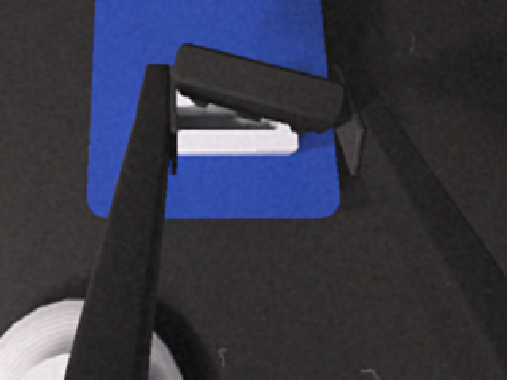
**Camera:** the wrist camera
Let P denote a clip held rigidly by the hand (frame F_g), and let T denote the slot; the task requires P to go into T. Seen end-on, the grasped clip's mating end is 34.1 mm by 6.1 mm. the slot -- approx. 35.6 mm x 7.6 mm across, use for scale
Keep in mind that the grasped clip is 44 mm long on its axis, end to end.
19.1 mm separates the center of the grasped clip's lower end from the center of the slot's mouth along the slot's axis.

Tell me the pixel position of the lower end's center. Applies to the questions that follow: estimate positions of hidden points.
[249, 109]
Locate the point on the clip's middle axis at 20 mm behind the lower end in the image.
[253, 98]
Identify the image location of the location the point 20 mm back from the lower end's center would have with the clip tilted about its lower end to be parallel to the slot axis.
[256, 96]
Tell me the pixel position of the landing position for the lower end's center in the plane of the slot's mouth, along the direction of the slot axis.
[244, 119]
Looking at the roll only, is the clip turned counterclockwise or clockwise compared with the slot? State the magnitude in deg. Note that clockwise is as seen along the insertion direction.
16° clockwise
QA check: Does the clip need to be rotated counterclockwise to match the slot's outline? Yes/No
Yes
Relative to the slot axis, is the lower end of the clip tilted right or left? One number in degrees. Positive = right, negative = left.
3
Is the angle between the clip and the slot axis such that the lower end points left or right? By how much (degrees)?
3° right
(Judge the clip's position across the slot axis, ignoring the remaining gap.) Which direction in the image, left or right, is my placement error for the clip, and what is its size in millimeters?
Right, 7.7 mm
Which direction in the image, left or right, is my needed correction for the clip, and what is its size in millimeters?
Left, 7.7 mm
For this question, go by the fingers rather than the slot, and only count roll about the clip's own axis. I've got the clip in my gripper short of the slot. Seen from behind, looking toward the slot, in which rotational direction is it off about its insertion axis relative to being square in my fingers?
Clockwise
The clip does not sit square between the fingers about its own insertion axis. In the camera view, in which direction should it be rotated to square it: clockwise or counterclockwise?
Counterclockwise
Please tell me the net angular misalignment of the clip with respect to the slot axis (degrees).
3
